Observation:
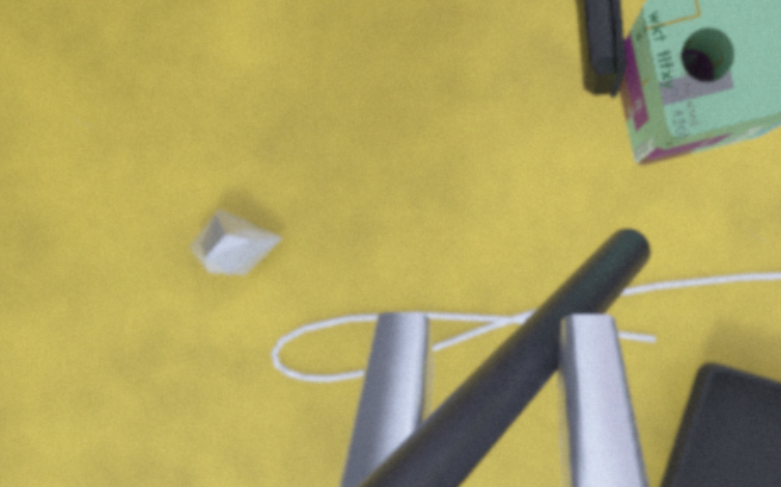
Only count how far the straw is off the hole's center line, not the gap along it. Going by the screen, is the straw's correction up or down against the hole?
The correction is up on the screen.
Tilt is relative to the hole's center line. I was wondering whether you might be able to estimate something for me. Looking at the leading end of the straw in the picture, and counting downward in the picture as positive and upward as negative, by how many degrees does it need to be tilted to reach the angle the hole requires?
+21.2°
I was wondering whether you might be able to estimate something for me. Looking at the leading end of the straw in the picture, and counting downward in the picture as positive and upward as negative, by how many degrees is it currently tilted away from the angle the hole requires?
-21.2°
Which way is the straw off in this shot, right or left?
It's off to the left.
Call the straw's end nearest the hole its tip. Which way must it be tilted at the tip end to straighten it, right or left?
left
